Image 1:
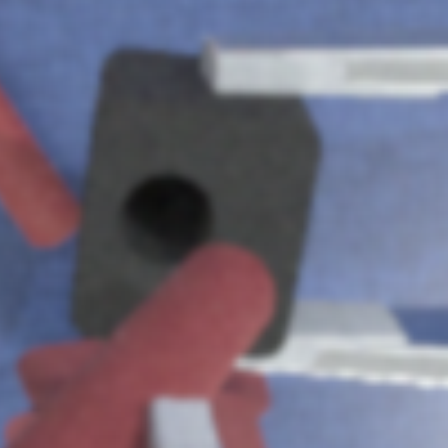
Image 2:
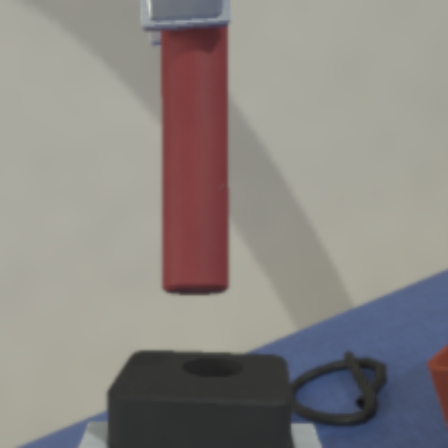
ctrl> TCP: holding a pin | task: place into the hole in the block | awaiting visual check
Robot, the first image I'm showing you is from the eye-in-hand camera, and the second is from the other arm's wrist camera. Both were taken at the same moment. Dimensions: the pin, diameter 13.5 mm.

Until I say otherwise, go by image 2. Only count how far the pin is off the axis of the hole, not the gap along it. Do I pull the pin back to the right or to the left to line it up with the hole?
right
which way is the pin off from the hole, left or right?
left
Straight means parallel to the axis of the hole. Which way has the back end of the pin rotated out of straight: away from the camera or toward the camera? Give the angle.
Away from the camera, 18°
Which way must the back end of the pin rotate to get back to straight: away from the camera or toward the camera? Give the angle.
Toward the camera, 18°
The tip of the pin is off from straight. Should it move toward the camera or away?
away
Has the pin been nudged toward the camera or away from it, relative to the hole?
Toward it
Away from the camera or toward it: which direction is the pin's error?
Toward the camera.
